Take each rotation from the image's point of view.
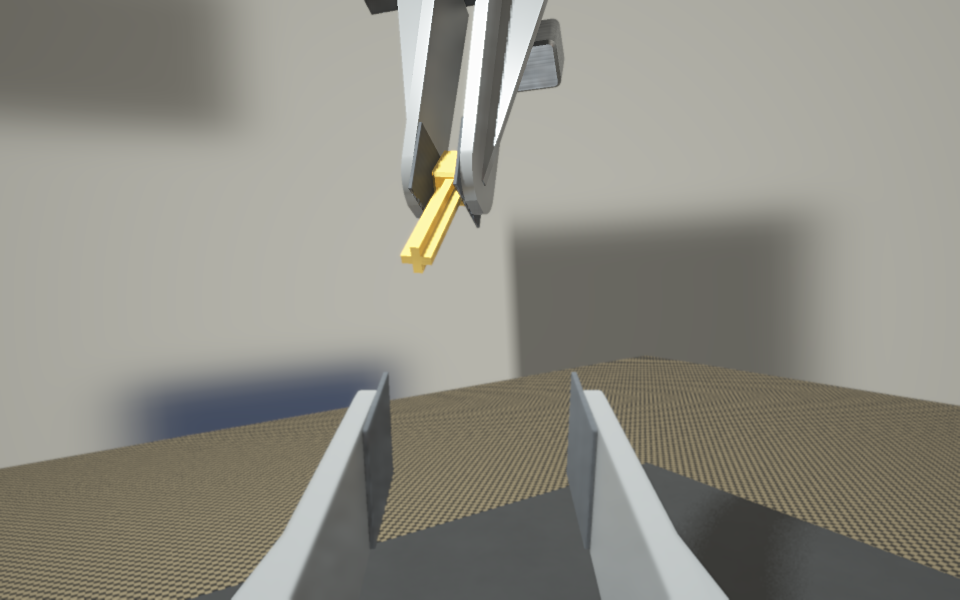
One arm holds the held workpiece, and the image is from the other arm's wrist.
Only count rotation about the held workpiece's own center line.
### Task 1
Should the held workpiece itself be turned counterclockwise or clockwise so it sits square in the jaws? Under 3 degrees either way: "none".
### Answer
Counterclockwise
